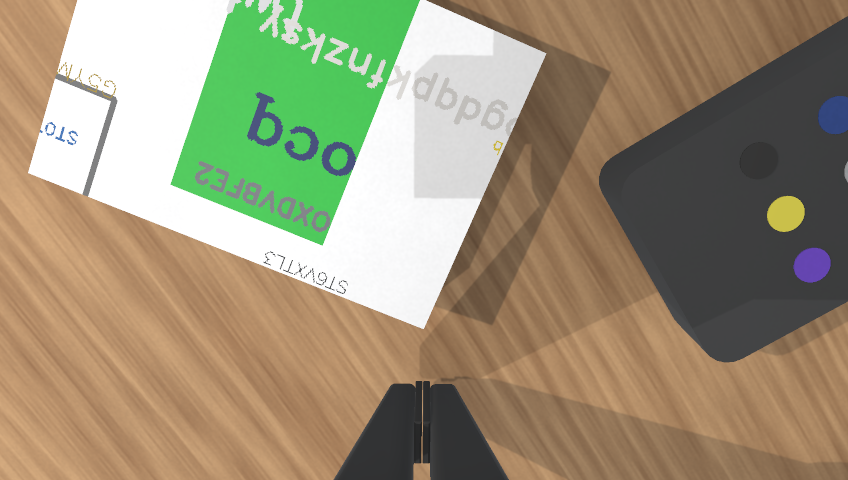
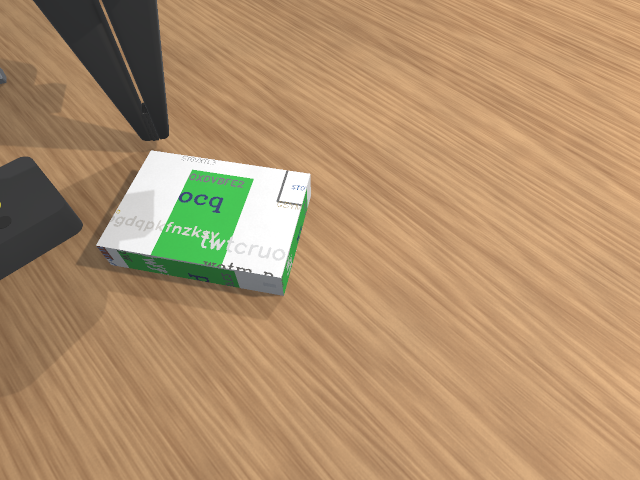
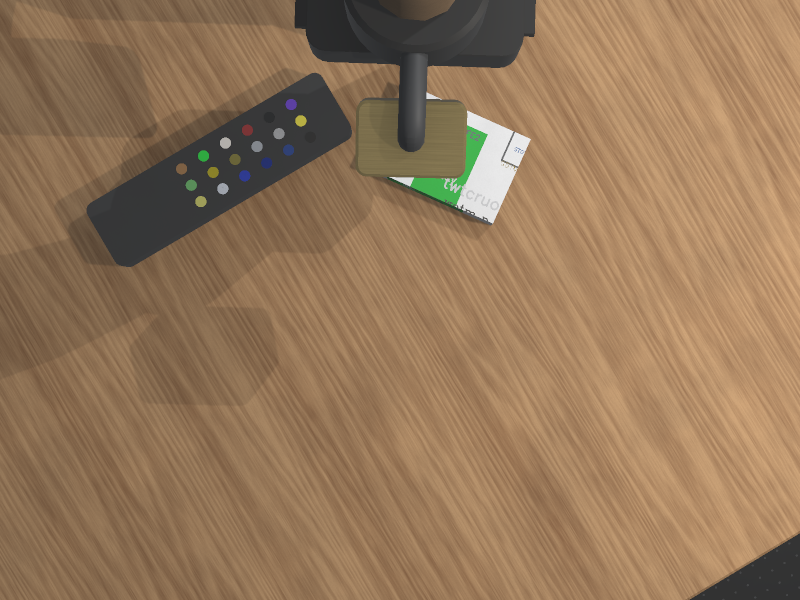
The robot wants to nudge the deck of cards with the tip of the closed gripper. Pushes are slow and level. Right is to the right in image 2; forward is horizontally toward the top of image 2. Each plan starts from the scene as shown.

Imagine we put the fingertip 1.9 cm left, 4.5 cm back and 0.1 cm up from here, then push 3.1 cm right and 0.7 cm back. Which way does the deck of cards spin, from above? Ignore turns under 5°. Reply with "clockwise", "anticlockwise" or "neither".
neither

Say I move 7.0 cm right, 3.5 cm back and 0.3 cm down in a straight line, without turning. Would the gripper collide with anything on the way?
Yes.

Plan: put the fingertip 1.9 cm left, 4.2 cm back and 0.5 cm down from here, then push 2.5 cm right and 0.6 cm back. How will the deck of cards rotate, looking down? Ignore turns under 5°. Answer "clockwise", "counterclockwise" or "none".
none
